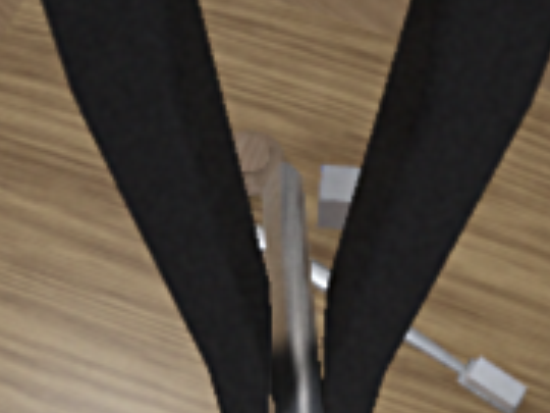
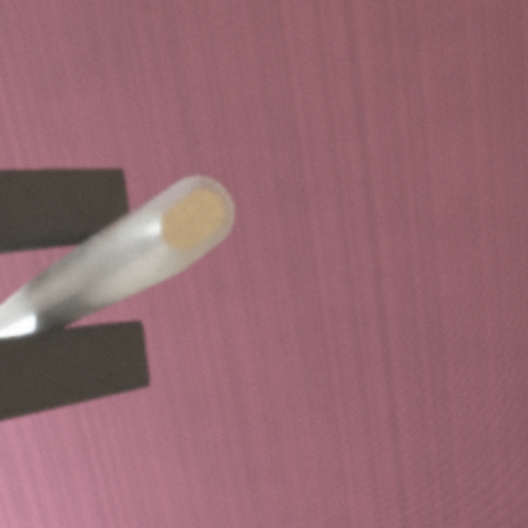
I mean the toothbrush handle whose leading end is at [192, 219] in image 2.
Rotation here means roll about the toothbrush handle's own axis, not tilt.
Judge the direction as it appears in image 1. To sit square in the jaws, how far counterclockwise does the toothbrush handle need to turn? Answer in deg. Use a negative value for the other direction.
30
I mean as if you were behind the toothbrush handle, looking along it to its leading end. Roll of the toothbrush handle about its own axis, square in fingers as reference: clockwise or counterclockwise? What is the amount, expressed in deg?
clockwise, 30°
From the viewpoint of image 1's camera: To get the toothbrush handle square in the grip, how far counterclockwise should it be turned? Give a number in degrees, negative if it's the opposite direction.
30
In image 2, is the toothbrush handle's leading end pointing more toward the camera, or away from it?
toward
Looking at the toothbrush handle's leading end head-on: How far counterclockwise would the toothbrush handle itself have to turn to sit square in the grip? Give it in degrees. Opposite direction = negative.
-30
